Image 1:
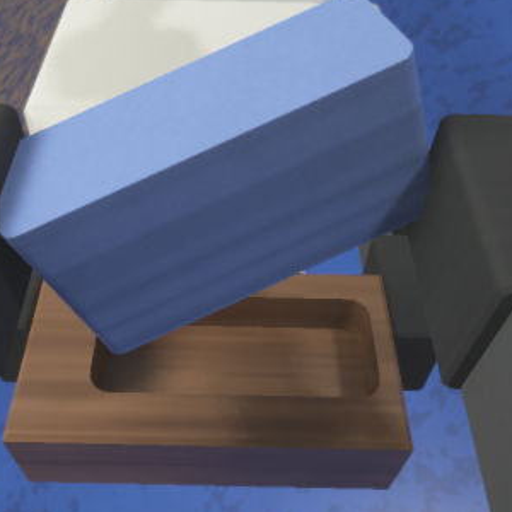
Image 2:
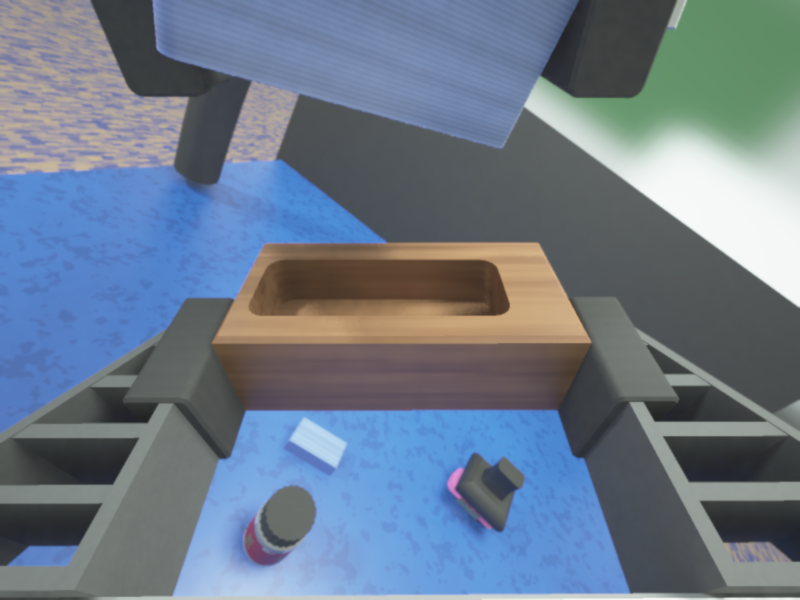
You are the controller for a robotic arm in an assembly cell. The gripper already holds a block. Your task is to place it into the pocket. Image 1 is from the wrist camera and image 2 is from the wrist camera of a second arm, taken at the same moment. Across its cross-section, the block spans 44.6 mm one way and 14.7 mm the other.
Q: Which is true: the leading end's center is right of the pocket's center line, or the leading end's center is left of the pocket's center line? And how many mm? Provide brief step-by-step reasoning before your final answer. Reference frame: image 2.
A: Leading end at (356, 92), pocket at (381, 285)
Gap along the axis ≈ 32.4 mm
Pushed straight in, it lands at (370, 280)
Its miss has a component of 10.7 px left
Scale that way ≈ 5.16 px/mm
Offset = 10.7 / 5.16 = 2.1 mm
Final answer: 2.1 mm left
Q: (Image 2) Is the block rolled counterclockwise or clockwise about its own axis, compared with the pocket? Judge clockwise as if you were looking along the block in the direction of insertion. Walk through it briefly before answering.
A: Across its leading end, its midline runs from (163, 35) to (486, 131)
Matched to the pocket, that would run from (181, 25) to (500, 147)
So it's rolled about 18° counterclockwise
Final answer: counterclockwise
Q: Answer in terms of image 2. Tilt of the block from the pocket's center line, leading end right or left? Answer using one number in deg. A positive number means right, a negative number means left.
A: -19
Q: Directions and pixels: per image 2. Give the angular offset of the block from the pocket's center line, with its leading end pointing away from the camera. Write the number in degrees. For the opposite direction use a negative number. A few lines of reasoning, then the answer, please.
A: If it were straight, the block would be seen about 79° from end-on
It's seen about 77° from end-on
Its back end leans 79 - 77 = 2° closer to the camera, so its leading end points farther from the camera
Final answer: 2
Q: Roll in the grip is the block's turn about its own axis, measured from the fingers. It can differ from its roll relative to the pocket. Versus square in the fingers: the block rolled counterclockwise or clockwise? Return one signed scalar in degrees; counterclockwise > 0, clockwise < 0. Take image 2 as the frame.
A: 18
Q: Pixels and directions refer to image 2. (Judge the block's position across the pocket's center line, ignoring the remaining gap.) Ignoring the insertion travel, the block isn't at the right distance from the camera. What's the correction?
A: Bring it closer to the camera.
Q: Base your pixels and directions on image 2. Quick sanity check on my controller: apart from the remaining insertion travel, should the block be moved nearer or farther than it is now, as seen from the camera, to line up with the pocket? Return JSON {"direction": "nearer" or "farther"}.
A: {"direction": "nearer"}
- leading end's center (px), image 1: (258, 239)
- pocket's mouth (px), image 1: (235, 342)
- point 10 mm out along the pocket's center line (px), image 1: (236, 313)
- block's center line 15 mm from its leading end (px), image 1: (222, 165)
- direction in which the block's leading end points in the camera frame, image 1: [0.31, 0.69, 0.65]
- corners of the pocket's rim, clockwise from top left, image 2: (270, 259), (494, 259), (514, 315), (243, 316)
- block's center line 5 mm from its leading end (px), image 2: (366, 51)
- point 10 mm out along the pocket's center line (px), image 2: (378, 240)
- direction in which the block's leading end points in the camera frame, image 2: [-0.33, 0.70, 0.63]
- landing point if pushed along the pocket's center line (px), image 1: (248, 352)
